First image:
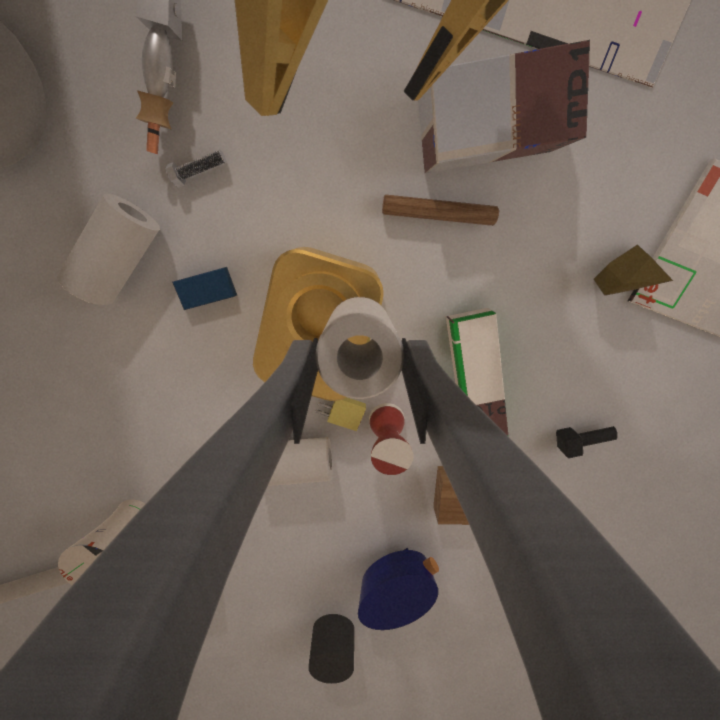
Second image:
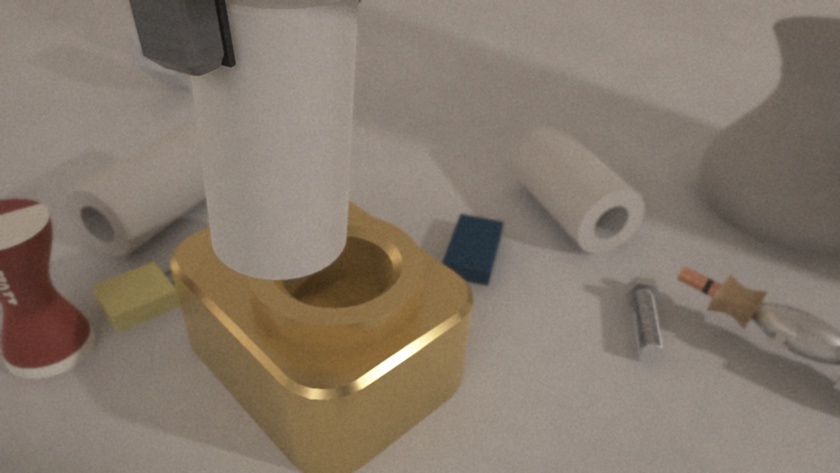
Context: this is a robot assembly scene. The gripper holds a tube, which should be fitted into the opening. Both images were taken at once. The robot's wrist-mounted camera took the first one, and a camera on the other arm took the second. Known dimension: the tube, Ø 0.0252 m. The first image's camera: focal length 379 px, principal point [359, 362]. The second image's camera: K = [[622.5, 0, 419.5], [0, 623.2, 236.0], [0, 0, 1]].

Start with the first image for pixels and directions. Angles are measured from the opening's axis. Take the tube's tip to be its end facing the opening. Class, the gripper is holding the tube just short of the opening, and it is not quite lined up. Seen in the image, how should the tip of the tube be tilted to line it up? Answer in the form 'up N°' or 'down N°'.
up 4°
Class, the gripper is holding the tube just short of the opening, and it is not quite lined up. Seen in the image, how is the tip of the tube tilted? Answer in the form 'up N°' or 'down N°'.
down 4°
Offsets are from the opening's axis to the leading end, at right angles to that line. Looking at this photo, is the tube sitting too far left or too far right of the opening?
It's sitting too far right.
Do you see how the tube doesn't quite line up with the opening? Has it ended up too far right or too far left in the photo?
It's ended up too far right.
